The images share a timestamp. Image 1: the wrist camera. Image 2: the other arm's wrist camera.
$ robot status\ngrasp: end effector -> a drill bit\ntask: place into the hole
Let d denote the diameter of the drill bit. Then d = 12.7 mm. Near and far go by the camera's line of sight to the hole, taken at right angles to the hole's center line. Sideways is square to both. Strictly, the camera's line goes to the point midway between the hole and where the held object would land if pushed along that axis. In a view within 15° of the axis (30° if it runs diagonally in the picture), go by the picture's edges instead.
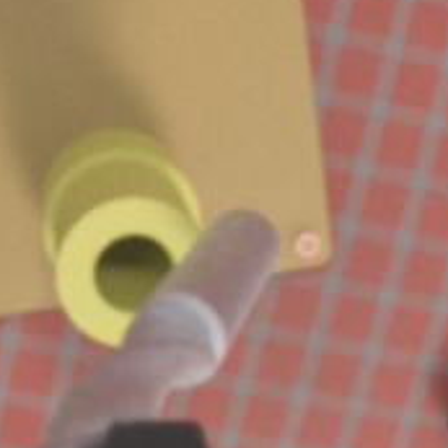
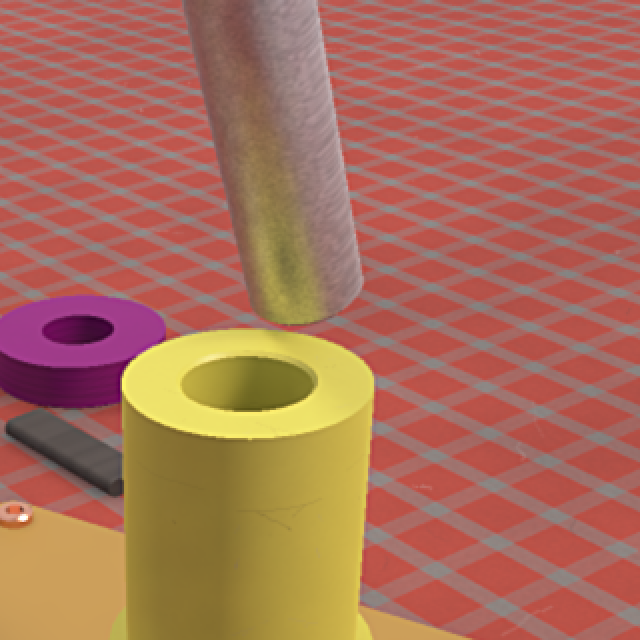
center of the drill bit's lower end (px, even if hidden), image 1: x=243, y=244
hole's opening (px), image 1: x=134, y=274
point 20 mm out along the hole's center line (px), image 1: x=143, y=309
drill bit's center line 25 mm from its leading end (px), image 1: x=217, y=281
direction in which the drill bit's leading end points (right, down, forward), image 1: [0.30, -0.17, 0.94]
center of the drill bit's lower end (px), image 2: x=307, y=297
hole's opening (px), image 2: x=246, y=380
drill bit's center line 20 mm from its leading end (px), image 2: x=276, y=143
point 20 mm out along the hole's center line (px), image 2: x=251, y=194
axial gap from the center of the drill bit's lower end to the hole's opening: 1.7 mm
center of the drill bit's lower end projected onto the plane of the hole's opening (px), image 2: x=306, y=311
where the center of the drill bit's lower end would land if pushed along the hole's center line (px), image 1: x=242, y=242

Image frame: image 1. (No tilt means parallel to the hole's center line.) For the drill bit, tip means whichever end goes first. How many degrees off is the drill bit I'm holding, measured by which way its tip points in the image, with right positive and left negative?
15°

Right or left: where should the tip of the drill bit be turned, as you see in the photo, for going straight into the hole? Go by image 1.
left

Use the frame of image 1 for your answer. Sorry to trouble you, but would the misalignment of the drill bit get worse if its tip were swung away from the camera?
Yes
